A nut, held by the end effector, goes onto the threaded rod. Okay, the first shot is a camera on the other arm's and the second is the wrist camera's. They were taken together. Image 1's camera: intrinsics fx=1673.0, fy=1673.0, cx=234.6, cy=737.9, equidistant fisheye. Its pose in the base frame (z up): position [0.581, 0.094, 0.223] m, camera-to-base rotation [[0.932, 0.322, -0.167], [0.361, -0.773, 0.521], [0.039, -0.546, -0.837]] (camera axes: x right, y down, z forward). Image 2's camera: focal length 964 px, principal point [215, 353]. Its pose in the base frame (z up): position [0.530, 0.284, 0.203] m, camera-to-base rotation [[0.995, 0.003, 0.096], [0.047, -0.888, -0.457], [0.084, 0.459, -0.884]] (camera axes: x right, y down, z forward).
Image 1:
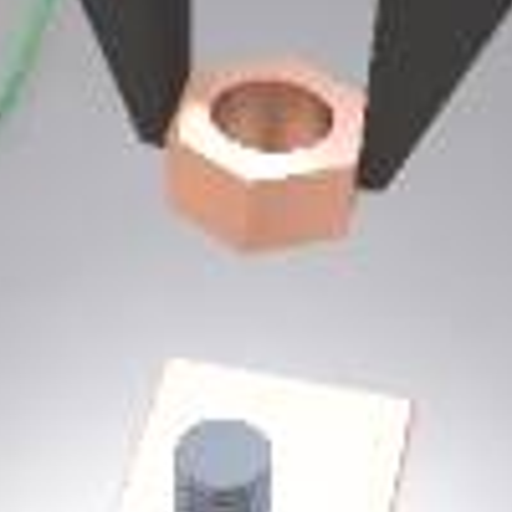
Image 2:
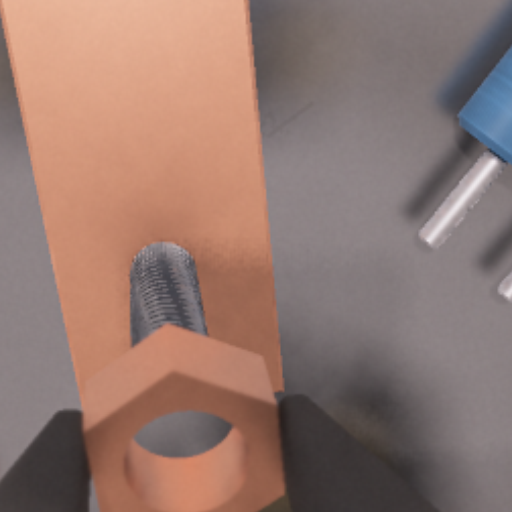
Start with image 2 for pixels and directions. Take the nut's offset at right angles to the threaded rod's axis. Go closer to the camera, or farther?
Farther.
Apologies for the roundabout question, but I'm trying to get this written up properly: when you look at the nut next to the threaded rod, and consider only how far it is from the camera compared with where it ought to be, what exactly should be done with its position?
Move it farther from the camera
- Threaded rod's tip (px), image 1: [224, 450]
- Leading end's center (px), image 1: [266, 190]
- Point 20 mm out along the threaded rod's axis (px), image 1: [230, 322]
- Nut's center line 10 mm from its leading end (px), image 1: [271, 117]
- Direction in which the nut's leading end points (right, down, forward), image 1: [-0.04, 0.52, 0.85]
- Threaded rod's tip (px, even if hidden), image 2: [172, 372]
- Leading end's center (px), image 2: [180, 410]
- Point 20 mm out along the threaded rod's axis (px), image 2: [179, 448]
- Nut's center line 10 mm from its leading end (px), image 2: [186, 463]
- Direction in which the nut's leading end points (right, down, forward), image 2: [-0.10, -0.48, 0.87]
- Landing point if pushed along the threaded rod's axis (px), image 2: [169, 300]
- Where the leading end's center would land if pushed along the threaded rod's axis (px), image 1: [253, 385]
